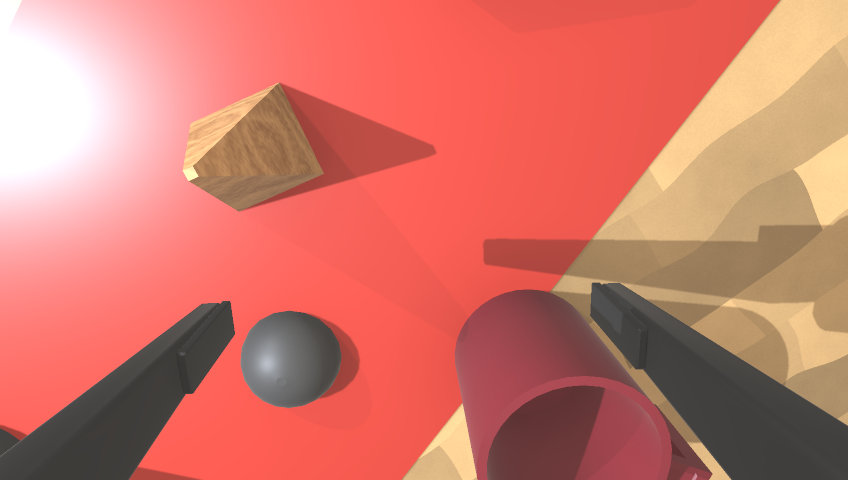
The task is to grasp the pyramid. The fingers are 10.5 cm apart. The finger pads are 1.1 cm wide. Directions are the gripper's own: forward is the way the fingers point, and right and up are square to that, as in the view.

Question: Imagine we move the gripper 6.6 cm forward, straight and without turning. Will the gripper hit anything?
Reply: No
